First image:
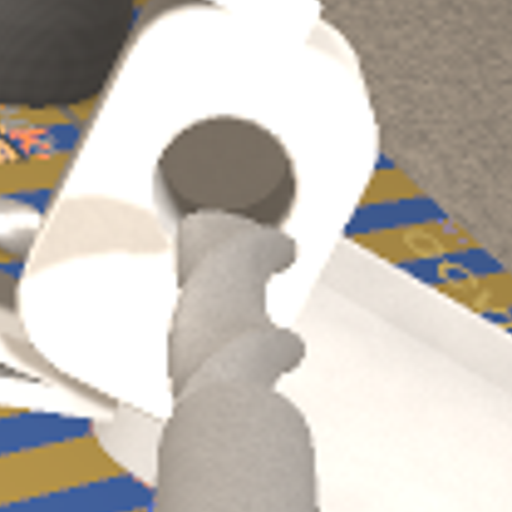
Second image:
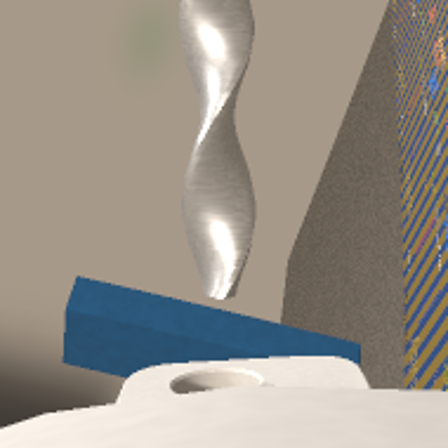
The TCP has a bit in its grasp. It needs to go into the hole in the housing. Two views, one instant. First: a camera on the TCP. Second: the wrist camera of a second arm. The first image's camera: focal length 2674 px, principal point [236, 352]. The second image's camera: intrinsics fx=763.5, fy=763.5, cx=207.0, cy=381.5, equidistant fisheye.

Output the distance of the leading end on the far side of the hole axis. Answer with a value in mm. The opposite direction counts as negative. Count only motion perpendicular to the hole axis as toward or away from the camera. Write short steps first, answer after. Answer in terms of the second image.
Leading end at [219, 292], hole at [216, 382]
Gap along the axis ≈ 11.8 mm
Pushed straight in, it lands at [224, 377]
Its miss has a component of 4.0 px to the far side
Scale that way ≈ 2.29 px/mm
Offset = 4.0 / 2.29 = 1.7 mm
Answer: +1.7
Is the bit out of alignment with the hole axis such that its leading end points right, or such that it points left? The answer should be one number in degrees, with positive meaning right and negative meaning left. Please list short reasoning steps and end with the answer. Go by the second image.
Leading end at [219, 292]
30 mm back along its center line: [217, 63]
If it were straight, that would be at [203, 63]
The difference has a component of 14.0 px right
At about 7.87 px/mm, that's 14.0 / 7.87 = 1.8 mm
Its rear end leans asin(1.8 / 30) = 3° that way, so its leading end points left
Answer: -3
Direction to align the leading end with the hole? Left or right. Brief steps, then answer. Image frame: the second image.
Leading end at [219, 292], hole at [216, 382]
Gap along the axis ≈ 11.8 mm
Pushed straight in, it lands at [224, 377]
Its miss has a component of 9.0 px right
Scale that way ≈ 7.42 px/mm
Offset = 9.0 / 7.42 = 1.2 mm
Answer: Left
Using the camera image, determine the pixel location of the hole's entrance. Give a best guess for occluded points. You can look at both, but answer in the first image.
[223, 190]
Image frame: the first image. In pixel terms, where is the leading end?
[236, 243]
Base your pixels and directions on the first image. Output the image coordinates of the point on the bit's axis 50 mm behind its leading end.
[236, 474]
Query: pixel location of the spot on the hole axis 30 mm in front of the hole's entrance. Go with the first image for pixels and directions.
[220, 272]
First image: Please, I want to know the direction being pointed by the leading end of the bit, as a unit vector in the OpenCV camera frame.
[0.00, -0.31, 0.95]
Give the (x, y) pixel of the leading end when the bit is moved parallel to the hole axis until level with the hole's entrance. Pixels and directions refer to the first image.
[236, 212]
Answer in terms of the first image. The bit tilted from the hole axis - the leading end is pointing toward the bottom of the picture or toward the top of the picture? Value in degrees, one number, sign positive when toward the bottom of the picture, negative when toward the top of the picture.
-4
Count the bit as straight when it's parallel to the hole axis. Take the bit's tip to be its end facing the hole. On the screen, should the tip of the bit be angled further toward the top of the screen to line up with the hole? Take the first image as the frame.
No
